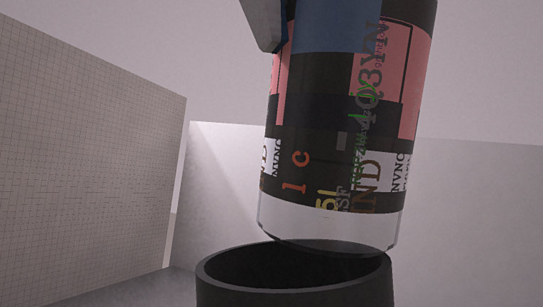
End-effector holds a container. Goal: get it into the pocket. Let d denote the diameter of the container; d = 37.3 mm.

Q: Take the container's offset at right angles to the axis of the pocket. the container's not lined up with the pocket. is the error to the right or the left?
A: to the right
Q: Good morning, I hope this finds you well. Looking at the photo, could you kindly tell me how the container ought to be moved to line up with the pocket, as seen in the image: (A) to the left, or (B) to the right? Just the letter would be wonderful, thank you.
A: A
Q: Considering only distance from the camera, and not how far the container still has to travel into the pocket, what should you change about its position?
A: Move it closer to the camera
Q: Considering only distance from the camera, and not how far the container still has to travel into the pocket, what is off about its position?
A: It is too far from the camera
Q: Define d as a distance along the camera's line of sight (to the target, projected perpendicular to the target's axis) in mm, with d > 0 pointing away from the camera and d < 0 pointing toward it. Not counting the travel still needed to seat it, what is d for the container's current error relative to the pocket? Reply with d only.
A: 7.2
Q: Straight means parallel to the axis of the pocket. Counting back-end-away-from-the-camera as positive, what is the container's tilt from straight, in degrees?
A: -8 degrees
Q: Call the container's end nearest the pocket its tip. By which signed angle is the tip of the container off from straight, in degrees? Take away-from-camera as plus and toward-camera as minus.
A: +8°
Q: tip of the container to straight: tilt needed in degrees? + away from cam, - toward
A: -8°
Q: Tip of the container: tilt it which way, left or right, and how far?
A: 10° to the right
